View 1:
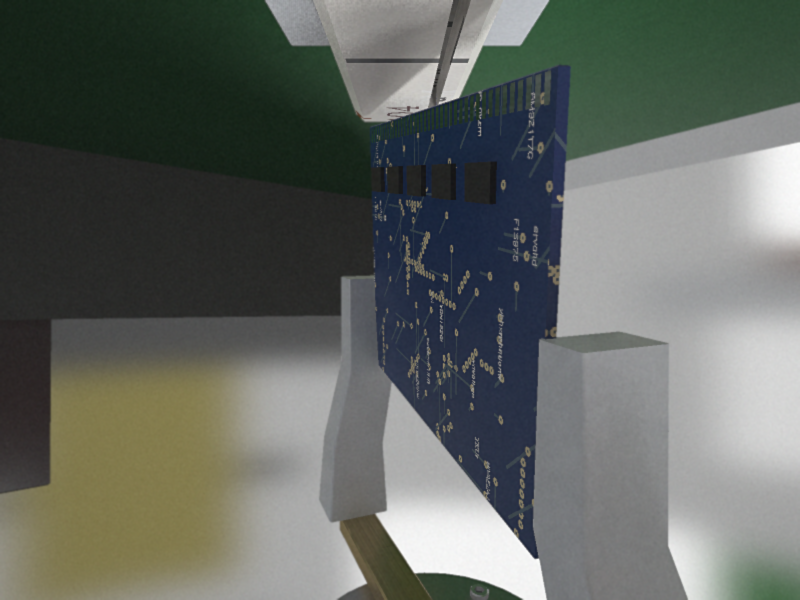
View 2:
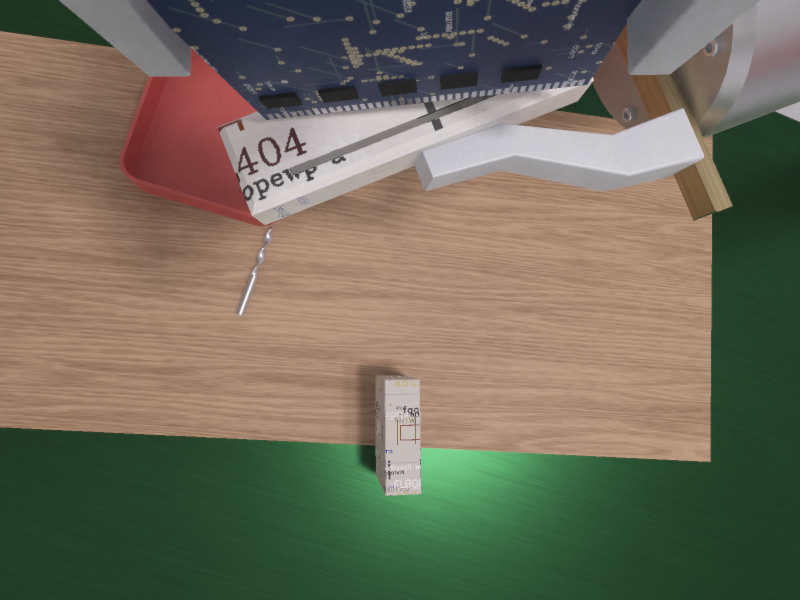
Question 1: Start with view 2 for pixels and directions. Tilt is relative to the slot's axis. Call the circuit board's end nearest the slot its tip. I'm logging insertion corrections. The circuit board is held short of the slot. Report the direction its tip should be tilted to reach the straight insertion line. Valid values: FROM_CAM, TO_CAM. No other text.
TO_CAM
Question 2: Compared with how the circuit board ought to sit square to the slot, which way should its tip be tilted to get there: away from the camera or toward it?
Toward it
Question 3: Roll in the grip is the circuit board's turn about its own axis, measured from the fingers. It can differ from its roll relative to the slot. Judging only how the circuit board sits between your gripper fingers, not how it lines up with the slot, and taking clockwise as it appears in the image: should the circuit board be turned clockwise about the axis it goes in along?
Yes
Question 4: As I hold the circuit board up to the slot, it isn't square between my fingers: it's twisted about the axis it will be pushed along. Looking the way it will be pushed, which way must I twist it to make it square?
Clockwise
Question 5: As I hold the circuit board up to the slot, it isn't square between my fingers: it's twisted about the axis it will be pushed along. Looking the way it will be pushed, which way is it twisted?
Counterclockwise
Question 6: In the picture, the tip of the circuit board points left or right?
right
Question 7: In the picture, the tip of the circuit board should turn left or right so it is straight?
left
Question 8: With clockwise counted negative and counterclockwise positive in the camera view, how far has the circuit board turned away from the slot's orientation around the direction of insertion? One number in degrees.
-18°
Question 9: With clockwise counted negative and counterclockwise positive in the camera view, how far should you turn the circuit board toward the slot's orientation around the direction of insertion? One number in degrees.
+18°
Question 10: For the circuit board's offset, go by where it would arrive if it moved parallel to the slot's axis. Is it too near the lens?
No
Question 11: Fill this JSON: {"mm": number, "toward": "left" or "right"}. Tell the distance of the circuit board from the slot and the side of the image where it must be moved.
{"mm": 3.4, "toward": "right"}
